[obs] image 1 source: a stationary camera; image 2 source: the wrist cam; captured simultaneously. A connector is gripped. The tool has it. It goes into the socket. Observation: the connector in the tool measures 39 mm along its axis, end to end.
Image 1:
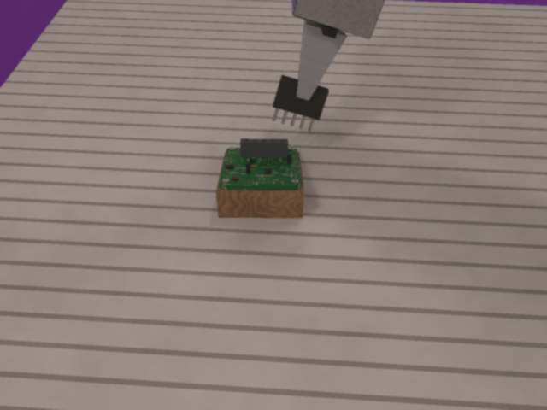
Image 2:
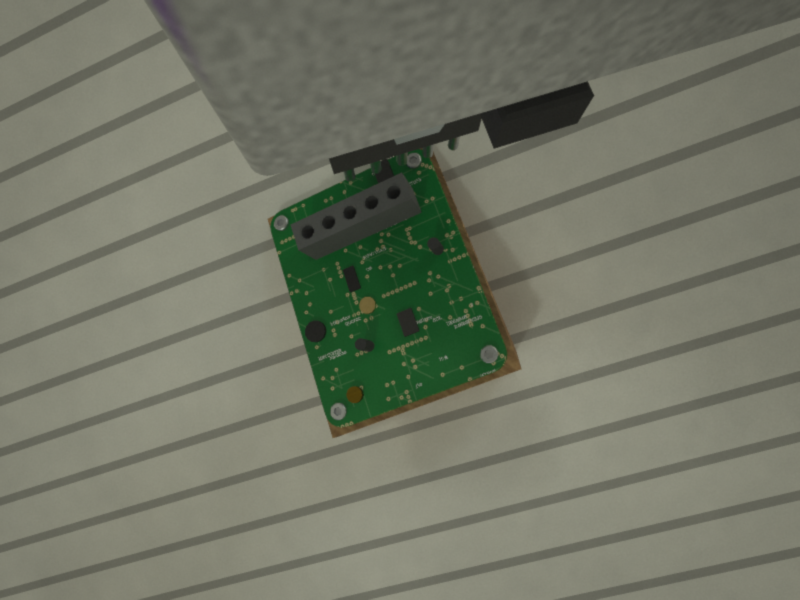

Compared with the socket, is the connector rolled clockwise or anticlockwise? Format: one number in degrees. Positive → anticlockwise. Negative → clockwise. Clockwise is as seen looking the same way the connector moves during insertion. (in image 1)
-1

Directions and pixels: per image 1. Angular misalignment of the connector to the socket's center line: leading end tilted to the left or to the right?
Left

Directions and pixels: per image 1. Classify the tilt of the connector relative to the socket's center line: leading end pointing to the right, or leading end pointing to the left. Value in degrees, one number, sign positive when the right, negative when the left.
-16

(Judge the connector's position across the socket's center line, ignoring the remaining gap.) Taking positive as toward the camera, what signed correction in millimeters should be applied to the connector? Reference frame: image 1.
+2 mm

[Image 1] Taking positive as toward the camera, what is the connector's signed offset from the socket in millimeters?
-2 mm

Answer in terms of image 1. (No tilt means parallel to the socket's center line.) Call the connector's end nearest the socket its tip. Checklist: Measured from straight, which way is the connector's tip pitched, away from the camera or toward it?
The tip is pitched 3° away from the camera.

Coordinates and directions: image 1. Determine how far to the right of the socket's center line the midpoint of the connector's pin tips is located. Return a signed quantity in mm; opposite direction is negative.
24

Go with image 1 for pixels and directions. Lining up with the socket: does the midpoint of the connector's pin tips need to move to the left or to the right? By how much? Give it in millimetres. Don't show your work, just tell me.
Left, 24 mm
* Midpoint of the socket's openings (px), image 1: (264, 140)
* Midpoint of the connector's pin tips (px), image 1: (291, 125)
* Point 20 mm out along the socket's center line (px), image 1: (264, 118)
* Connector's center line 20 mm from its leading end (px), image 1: (298, 104)
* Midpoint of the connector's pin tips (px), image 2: (401, 161)
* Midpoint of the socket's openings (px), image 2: (349, 212)
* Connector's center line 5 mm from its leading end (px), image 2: (401, 152)
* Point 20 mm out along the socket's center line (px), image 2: (323, 189)
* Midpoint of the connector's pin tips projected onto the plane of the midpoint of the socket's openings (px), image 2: (413, 178)
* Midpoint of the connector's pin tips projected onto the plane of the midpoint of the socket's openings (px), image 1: (291, 140)

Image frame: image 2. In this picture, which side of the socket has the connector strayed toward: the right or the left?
It has strayed toward the right.
